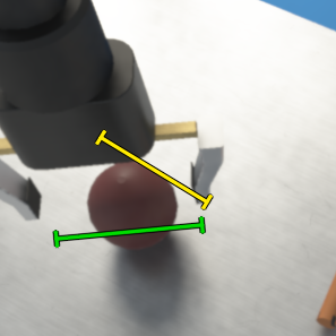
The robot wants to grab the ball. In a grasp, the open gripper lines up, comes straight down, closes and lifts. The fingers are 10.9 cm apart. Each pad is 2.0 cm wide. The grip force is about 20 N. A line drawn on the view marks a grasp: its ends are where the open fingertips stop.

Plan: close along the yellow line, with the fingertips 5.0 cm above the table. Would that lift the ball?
No
